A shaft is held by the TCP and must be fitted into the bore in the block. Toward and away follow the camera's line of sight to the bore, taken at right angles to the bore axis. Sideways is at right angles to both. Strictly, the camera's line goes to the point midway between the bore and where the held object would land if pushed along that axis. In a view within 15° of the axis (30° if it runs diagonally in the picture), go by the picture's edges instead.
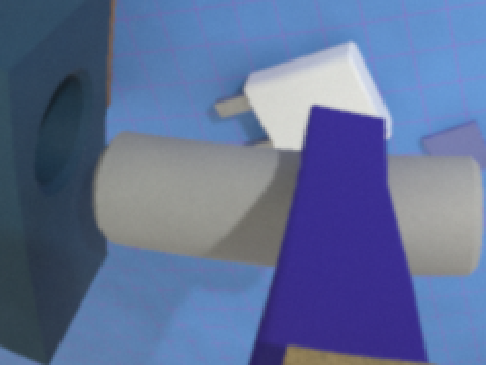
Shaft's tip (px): (114,186)
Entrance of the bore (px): (65,132)
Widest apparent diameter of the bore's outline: 116 px
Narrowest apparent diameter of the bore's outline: 42 px
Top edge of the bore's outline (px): (83,77)
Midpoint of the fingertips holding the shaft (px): (329,184)
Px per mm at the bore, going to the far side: 1.5
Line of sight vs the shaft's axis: 66.1°
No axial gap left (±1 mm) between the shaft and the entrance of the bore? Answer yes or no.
No
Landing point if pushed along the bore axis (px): (61,167)
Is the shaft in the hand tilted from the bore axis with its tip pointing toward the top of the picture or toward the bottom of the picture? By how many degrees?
Down, 8.7°
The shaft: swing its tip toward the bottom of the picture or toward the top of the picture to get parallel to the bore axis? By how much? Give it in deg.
Up, 8.7°
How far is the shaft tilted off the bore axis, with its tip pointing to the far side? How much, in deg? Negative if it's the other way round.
8.5
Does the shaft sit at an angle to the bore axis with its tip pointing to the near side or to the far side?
Far side
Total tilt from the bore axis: 12.2°
